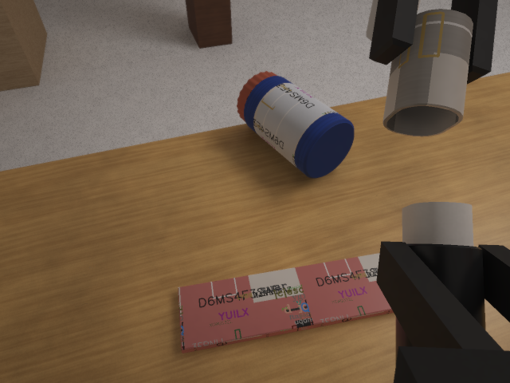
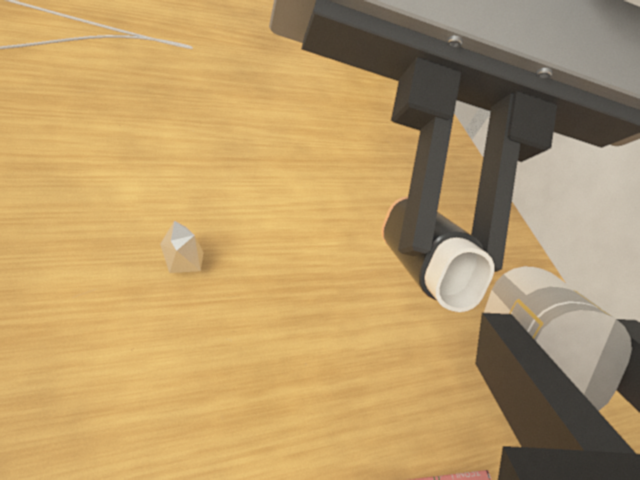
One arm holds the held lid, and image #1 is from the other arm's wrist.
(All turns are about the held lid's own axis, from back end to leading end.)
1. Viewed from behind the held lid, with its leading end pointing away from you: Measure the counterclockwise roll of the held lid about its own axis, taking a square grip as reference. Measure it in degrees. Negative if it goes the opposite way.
-11.0
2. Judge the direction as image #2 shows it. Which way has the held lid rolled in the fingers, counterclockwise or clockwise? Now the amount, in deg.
clockwise, 11.0 degrees
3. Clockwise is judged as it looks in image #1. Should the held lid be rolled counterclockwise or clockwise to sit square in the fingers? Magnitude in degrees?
clockwise, 11.0 degrees
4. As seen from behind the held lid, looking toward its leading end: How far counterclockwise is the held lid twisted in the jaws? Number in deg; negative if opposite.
-11.0
